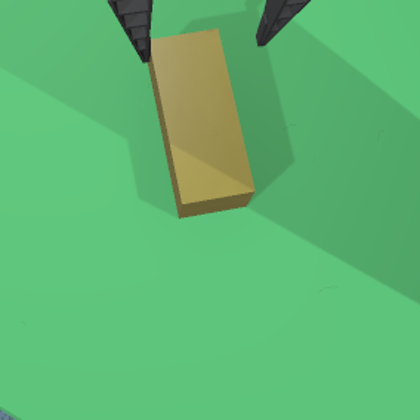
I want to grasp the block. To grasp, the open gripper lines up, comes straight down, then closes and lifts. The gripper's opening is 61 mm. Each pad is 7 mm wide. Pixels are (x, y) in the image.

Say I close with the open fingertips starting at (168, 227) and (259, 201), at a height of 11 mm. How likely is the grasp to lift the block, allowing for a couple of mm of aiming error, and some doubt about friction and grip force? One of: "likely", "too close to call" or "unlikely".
unlikely
